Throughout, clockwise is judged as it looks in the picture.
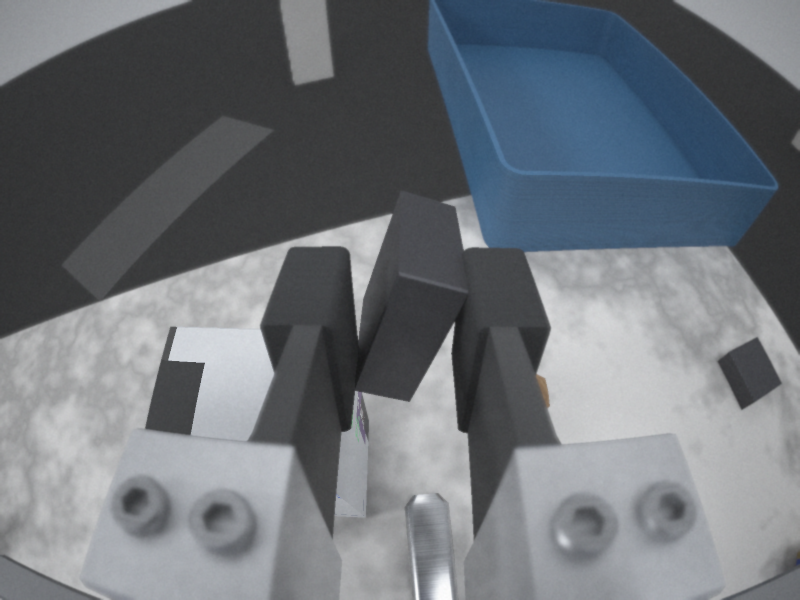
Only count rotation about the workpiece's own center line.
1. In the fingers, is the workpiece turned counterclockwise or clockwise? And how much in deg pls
18° clockwise
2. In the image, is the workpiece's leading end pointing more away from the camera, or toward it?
Away
